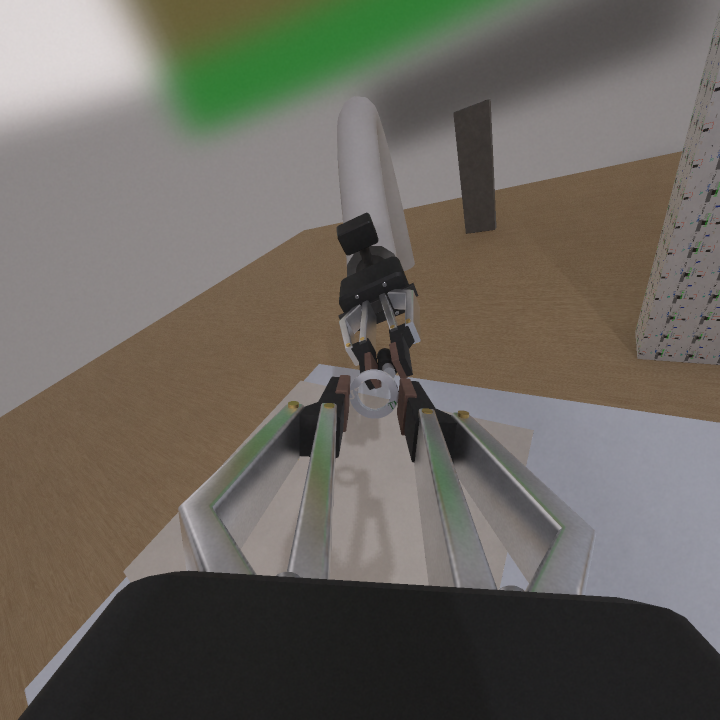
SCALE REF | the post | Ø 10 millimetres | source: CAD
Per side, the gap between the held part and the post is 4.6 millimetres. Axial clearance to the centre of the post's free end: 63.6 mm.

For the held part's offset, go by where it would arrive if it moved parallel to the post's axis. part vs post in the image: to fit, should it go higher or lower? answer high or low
low

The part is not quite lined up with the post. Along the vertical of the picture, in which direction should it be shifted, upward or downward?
Downward

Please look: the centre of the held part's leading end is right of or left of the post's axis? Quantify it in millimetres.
Left, 11.7 mm

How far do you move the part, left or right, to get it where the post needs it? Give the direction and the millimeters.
11.7 mm right

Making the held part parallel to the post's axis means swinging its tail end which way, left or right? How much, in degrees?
Unclear from this view: somewhere between 13.0° left and 17.0° right. I'd look again from closer, or from another side.

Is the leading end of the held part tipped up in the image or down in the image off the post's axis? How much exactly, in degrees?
Hard to tell from this view: somewhere between 8.0° up and 22.0° down. I'd look again from closer, or from another side.
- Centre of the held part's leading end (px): x=374, y=392
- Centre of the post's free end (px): x=389, y=373
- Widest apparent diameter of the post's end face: 13 px
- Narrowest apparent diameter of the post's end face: 12 px
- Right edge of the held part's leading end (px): x=398, y=393
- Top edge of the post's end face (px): x=389, y=367
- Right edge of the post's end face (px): x=395, y=373
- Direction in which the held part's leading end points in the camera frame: [0.14, -0.18, 0.97]
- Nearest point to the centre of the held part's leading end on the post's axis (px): x=394, y=397
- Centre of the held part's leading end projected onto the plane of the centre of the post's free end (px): x=374, y=370
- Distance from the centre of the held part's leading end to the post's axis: 12.0 mm
